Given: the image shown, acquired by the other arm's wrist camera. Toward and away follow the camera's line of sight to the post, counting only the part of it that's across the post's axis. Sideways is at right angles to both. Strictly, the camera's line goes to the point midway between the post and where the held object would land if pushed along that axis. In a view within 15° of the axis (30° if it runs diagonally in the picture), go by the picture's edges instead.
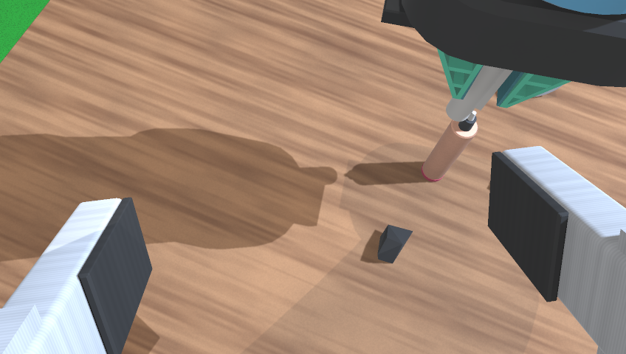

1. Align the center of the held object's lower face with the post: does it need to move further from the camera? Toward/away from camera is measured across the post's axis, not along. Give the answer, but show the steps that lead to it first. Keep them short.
Bottom at [457, 111], post at [474, 112]
Gap along the axis ≈ 1.7 mm
Pushed straight on, it lands at [456, 113]
Its miss has a component of 9.9 px nearer to the camera
Scale that way ≈ 1.94 px/mm
Offset = 9.9 / 1.94 = 5.1 mm
So: yes
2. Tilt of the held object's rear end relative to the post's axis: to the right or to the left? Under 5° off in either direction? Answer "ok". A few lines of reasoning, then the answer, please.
Bottom at [457, 111]
30 mm back along its center line: [485, 72]
If it were straight, that would be at [482, 72]
The difference has a component of 2.4 px to the right
At about 2.68 px/mm, that's 2.4 / 2.68 = 0.9 mm
Its rear end leans asin(0.9 / 30) = 2° that way, so its bottom points to the left
So: ok
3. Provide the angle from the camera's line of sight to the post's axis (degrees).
35°
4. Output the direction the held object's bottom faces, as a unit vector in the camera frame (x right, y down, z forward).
[-0.08, 0.37, 0.93]
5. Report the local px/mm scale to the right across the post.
2.3
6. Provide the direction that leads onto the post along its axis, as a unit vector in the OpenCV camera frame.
[-0.05, 0.37, 0.93]
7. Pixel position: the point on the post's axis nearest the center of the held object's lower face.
[475, 110]
